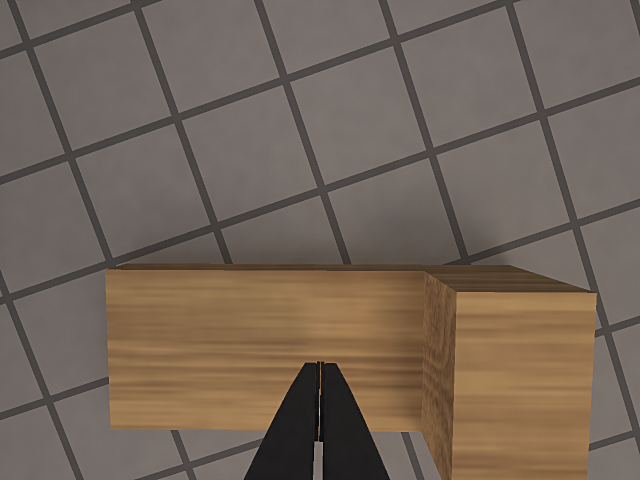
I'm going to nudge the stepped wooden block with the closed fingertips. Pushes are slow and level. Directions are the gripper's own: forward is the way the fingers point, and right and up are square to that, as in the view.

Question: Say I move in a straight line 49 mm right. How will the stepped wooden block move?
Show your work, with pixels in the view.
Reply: The push goes from [320, 374] to [479, 380].
In the view, it goes mostly right.
The center of mass is at [372, 353]. Projected to the push's height, it's at [378, 373].
The push's line passes through the center of mass.
Pushing right, through the center of mass, slides it with almost no turn.
Answer: It slides along with almost no turn.

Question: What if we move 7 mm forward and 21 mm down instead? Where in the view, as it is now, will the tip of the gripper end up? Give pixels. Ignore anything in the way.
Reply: [319, 413]
